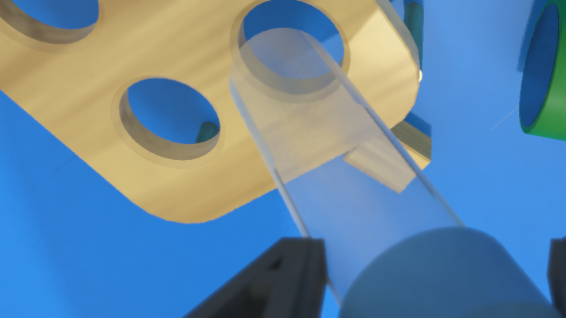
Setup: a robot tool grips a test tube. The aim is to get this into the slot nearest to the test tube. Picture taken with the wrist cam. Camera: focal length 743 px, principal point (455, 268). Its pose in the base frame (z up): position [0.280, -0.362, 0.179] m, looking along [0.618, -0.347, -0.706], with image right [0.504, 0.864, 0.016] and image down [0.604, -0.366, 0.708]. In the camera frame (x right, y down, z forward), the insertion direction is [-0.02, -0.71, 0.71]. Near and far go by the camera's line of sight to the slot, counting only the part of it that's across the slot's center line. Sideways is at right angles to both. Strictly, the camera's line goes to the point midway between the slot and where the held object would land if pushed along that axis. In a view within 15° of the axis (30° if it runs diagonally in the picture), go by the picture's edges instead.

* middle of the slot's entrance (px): (290, 52)

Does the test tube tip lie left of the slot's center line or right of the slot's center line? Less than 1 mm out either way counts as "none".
none
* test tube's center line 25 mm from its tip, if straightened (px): (259, 153)
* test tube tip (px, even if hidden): (281, 77)

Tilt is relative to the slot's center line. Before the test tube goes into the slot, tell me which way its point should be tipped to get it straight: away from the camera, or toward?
Toward
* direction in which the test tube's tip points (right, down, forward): [-0.43, -0.59, 0.69]
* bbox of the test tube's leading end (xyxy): [233, 31, 326, 120]
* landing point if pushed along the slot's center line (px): (288, 52)
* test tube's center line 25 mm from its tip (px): (319, 136)
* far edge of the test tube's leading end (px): (273, 120)

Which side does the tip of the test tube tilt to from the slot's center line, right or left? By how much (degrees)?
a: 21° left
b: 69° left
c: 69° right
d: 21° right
a

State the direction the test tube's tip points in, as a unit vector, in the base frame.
[-0.14, -0.39, -0.91]

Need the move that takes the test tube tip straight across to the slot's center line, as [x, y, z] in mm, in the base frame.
[0.2, 0.4, 0.0]

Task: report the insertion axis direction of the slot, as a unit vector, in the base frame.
[0.00, 0.00, -1.00]
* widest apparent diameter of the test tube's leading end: 95 px
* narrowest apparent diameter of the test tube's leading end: 88 px
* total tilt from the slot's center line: 25°
